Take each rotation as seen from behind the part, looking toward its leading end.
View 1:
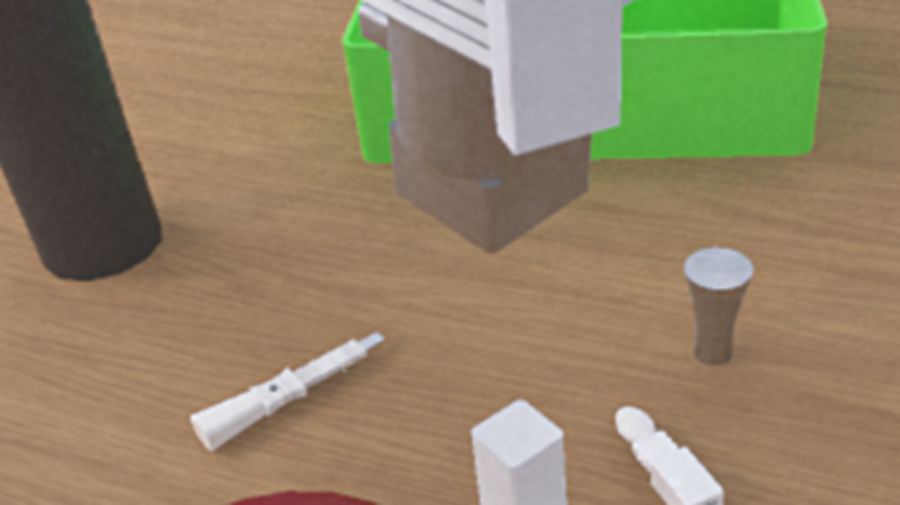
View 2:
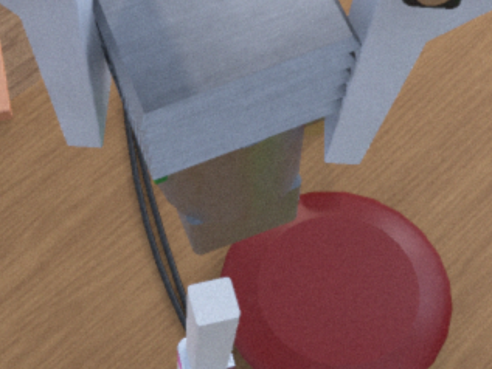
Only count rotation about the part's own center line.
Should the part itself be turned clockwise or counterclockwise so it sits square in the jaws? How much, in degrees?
clockwise, 24°
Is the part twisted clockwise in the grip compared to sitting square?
no
